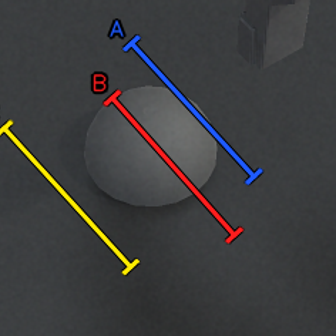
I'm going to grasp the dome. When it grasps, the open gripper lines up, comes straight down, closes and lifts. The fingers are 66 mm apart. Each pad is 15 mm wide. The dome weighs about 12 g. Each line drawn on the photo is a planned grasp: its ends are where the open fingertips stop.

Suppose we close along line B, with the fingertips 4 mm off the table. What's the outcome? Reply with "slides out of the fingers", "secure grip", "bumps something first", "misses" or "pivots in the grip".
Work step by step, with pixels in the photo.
Open fingertips: [112, 98] and [234, 235]
Way in: clear.
The fingers overlap it by 17 mm from their tips.
Width at the pads: 40 mm
Once gripped, the pads press on it about 15° from head-on.
Weight: about 12 g
Center of mass: [150, 137], 1 mm horizontally from the middle of where it's gripped
The pads can hold that.
Answer: secure grip
